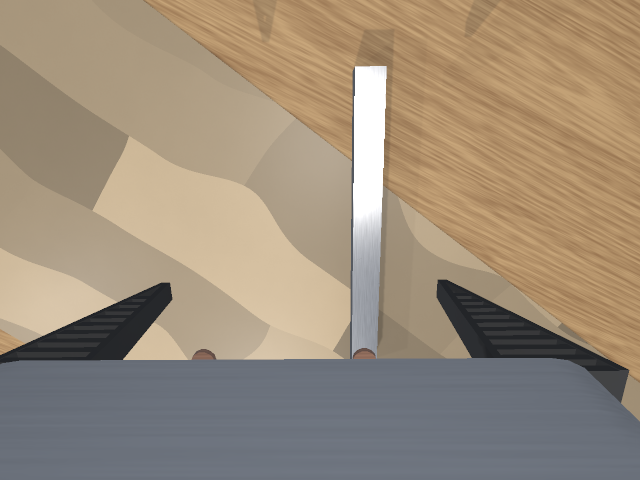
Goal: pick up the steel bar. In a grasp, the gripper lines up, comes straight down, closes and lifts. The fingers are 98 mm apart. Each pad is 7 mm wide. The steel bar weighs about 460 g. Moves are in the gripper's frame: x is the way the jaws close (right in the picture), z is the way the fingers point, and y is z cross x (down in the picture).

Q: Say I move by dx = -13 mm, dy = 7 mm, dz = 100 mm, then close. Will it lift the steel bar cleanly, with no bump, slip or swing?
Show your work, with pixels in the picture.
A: Open fingertips: (214, 233) and (371, 231)
Their height above the table: 4 mm
Way in: a finger hits the steel bar at (380, 244).
Answer: No

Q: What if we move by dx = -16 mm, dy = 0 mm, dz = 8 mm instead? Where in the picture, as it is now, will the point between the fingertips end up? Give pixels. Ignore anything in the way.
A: (261, 281)

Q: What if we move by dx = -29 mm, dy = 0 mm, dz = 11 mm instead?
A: (231, 278)

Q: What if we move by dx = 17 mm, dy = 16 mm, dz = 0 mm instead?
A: (347, 327)

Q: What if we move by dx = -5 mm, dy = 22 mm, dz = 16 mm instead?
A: (296, 321)
